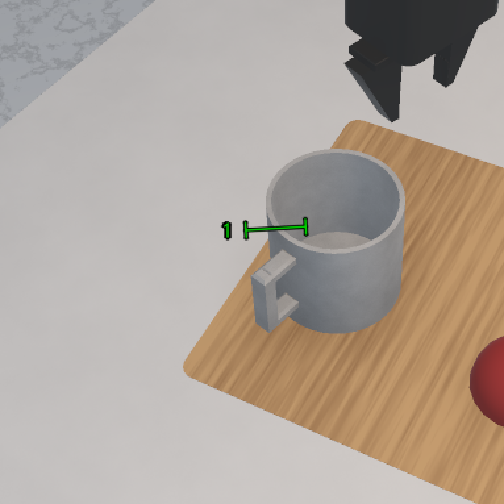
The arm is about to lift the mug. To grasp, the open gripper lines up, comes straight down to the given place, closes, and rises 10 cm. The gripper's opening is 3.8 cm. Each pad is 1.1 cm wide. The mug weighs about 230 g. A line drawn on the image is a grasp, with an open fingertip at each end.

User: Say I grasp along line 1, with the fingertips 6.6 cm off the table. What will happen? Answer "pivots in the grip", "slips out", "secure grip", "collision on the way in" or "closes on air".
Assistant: secure grip
